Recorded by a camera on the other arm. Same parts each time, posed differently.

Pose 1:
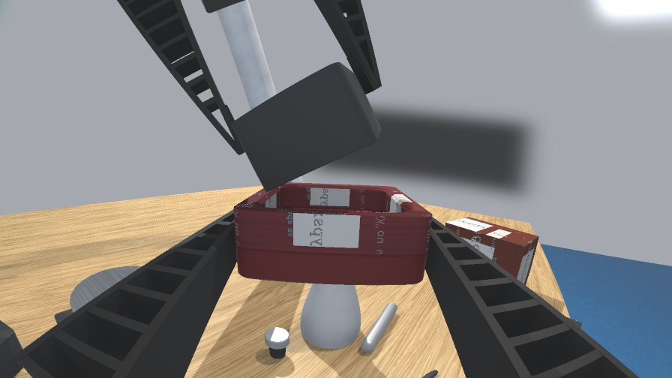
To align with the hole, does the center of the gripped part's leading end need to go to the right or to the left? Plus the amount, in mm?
Right, 2.6 mm

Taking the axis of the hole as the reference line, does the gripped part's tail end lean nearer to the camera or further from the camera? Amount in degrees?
Nearer, 4 deg

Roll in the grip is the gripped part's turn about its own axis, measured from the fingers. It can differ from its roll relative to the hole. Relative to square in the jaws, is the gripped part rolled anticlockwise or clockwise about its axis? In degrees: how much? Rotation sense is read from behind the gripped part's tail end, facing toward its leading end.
Clockwise, 30 deg

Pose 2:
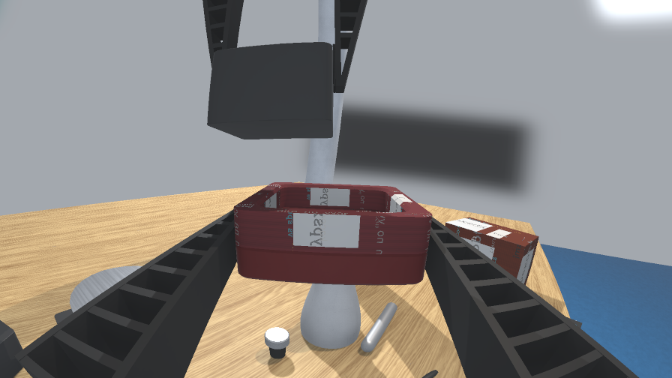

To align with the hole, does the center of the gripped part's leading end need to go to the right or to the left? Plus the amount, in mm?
Right, 29.9 mm

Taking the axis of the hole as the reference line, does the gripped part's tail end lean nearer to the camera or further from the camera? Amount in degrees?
Further, 7 deg

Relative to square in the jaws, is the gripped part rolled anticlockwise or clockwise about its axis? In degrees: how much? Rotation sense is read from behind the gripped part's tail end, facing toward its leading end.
0 deg

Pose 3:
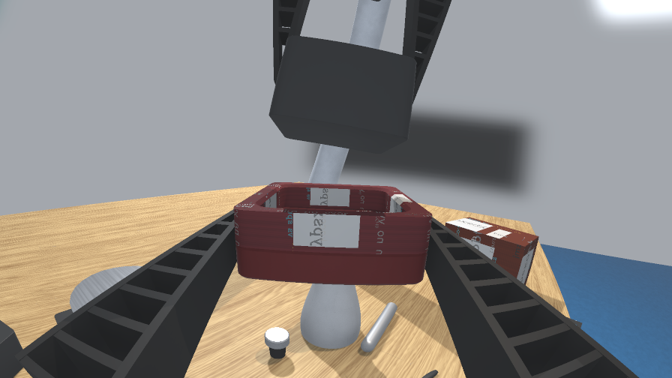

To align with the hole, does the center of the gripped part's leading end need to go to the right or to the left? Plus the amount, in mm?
Right, 0.2 mm

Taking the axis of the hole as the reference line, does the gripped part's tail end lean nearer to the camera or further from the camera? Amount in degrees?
Further, 9 deg

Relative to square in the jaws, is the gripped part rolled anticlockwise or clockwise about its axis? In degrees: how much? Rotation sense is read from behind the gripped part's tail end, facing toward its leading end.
0 deg
